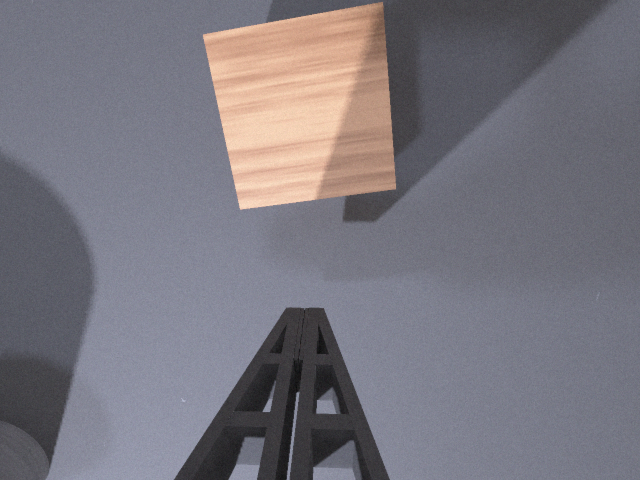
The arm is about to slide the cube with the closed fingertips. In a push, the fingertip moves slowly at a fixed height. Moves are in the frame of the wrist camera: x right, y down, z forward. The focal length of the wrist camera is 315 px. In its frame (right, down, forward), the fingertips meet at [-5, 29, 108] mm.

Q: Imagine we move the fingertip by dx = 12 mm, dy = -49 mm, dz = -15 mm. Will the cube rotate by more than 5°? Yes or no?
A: Yes

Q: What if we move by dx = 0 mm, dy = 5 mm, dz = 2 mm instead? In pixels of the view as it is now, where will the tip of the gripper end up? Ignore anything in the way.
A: [306, 337]

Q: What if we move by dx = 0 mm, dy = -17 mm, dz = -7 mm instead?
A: [305, 275]

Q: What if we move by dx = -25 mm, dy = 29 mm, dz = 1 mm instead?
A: [235, 407]

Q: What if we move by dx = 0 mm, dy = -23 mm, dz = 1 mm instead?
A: [306, 255]
